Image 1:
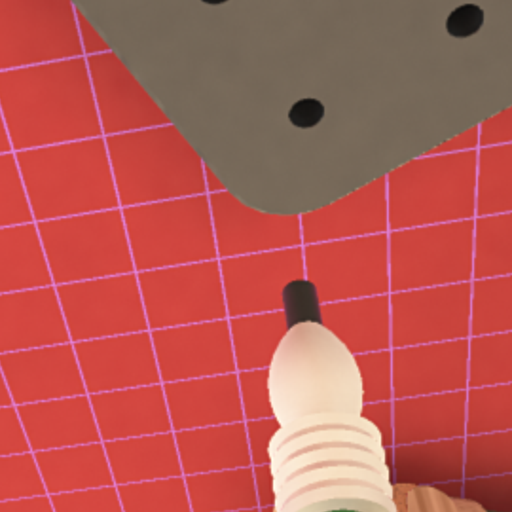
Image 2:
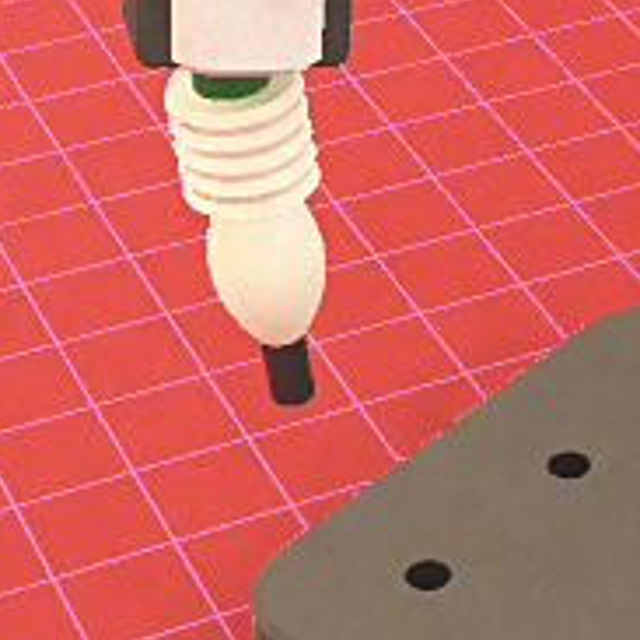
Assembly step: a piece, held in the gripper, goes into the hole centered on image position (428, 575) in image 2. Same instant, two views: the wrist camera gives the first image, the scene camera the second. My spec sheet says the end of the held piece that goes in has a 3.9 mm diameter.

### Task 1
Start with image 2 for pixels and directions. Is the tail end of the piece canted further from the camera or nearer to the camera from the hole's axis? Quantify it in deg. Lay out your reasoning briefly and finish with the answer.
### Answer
Tip at (293, 394)
30 mm back along its center line: (233, 89)
If it were straight, that would be at (259, 90)
The difference has a component of 3.5 px further from the camera
At about 6.5 px/mm, that's 3.5 / 6.5 = 0.5 mm
Its tail end leans asin(0.5 / 30) = 1° that way, so its tip points nearer to the camera
=> Further, 1°
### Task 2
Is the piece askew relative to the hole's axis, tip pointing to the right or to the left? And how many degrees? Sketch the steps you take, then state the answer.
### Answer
Tip at (293, 394)
30 mm back along its center line: (233, 89)
If it were straight, that would be at (259, 90)
The difference has a component of 26.1 px to the left
At about 12.72 px/mm, that's 26.1 / 12.72 = 2.1 mm
Its tail end leans asin(2.1 / 30) = 4° that way, so its tip points to the right
=> Right, 4°
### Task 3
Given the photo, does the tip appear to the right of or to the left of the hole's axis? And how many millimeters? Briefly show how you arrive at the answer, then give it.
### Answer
Tip at (293, 394), hole at (428, 575)
Gap along the axis ≈ 20.7 mm
Pushed straight in, it lands at (313, 575)
Its miss has a component of 114.6 px to the left
Scale that way ≈ 10.92 px/mm
Offset = 114.6 / 10.92 = 10.5 mm
=> Left, 10.5 mm
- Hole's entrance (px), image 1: (306, 113)
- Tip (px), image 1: (299, 291)
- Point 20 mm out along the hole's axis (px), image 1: (336, 216)
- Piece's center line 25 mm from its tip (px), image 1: (329, 475)
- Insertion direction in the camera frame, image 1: [-0.03, -0.67, 0.74]
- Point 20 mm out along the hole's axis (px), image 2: (415, 401)
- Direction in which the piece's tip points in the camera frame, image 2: [0.04, 0.75, 0.66]
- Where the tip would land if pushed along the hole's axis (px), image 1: (273, 181)
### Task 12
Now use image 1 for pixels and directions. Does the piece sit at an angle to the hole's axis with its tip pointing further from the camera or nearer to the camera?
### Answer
Nearer
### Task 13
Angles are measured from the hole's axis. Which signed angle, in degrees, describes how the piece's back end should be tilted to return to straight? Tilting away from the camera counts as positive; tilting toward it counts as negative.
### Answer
-3°
